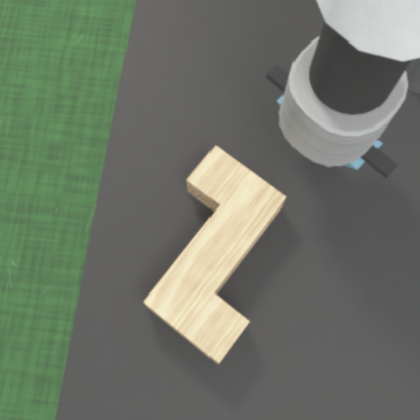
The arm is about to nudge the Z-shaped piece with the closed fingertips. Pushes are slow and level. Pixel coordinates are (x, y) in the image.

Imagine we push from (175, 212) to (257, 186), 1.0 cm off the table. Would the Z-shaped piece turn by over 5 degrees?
Yes.
